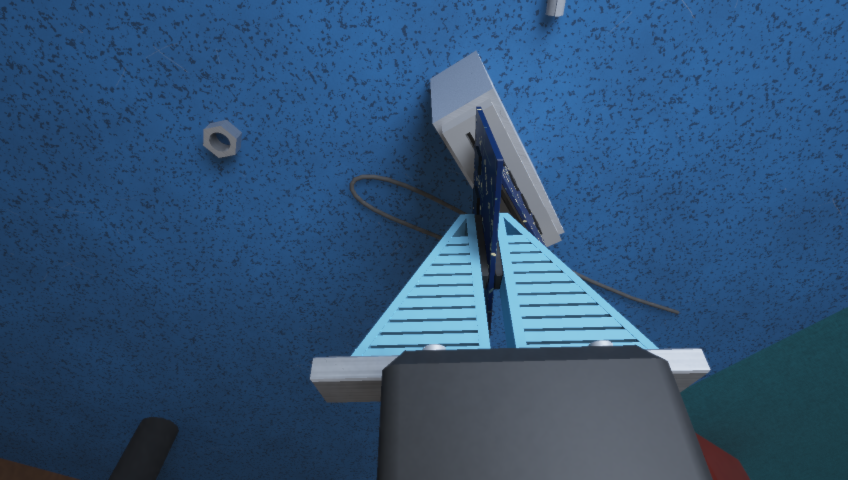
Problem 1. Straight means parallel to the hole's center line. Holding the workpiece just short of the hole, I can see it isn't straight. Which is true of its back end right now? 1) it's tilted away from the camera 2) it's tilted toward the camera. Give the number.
2

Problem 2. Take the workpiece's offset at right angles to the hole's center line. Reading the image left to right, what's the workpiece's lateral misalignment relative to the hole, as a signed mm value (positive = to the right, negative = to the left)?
-10 mm

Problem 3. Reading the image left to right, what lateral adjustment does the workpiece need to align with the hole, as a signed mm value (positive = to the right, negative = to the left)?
+10 mm

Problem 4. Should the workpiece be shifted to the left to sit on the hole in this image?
No

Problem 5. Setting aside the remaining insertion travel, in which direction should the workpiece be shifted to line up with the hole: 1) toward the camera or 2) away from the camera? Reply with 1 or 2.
2

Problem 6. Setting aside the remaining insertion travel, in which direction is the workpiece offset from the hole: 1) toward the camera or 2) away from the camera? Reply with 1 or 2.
1

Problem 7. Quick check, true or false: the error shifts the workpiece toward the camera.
True

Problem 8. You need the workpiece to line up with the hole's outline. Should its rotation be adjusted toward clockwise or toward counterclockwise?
It should be adjusted toward counterclockwise.

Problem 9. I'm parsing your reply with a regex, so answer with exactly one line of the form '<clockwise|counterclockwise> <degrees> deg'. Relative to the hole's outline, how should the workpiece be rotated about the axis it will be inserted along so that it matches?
counterclockwise 29 deg
